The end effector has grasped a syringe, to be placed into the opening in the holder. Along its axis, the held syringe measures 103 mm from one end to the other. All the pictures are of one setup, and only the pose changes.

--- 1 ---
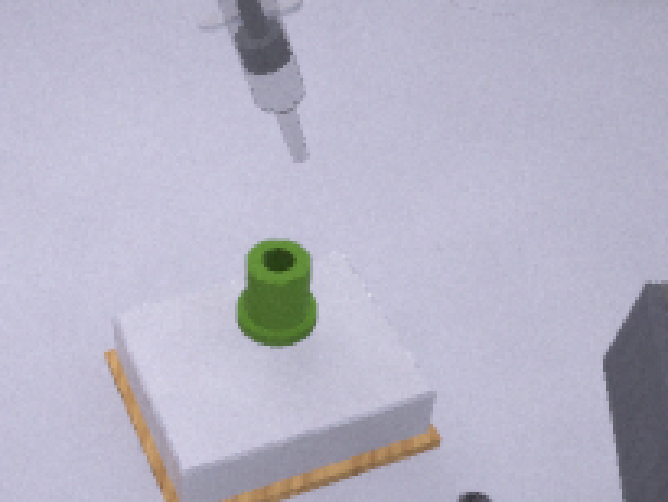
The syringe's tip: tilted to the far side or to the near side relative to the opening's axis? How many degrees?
7 deg to the far side
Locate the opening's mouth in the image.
(278, 259)

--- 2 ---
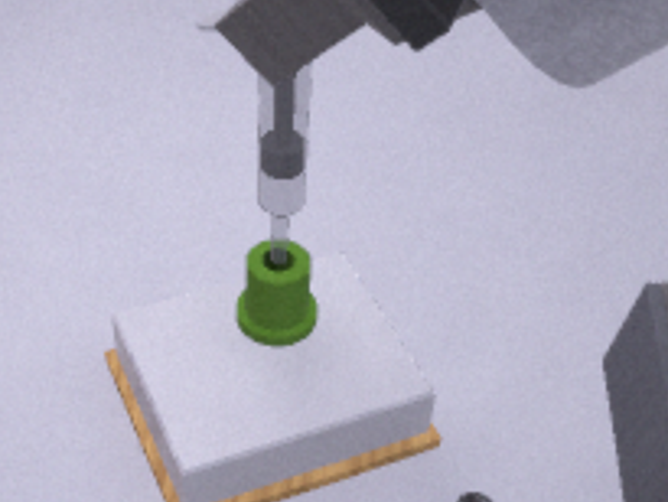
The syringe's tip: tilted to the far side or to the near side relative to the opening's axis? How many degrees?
0 deg
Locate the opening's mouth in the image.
(278, 259)

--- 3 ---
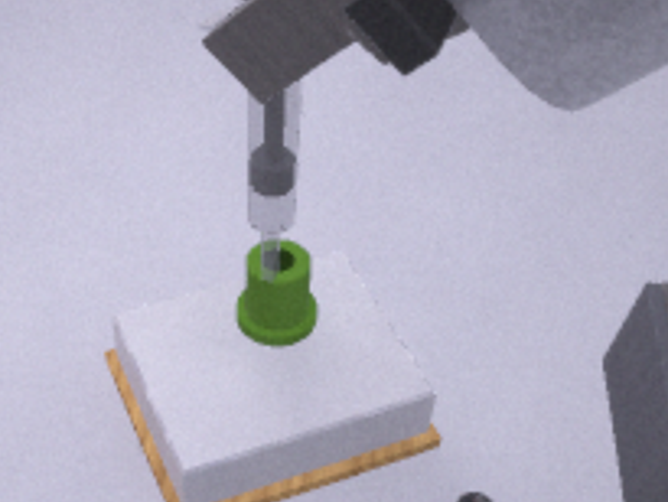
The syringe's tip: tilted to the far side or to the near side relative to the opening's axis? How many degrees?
0 deg
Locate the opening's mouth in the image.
(278, 259)

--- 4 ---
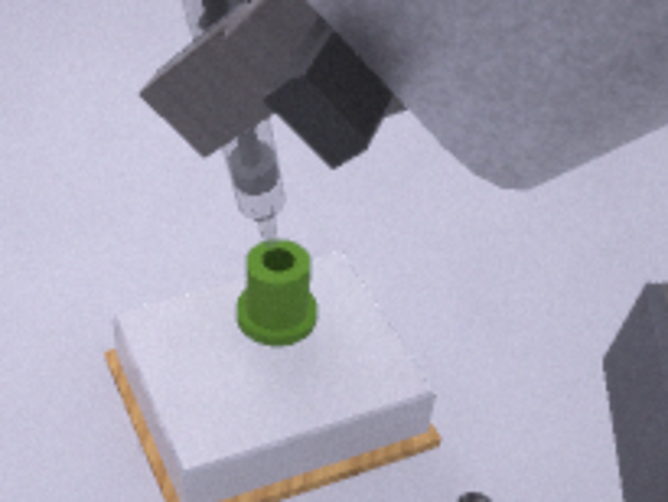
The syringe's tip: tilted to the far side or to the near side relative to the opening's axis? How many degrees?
19 deg to the far side
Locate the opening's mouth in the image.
(278, 259)

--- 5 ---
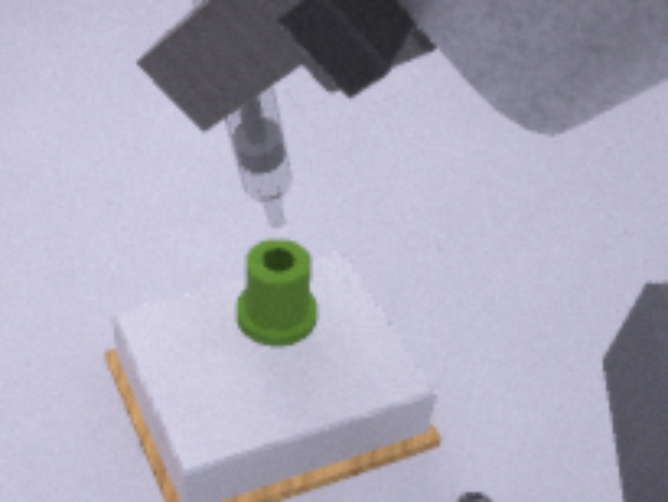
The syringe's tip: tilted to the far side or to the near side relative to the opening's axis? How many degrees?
19 deg to the far side
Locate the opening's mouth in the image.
(278, 259)
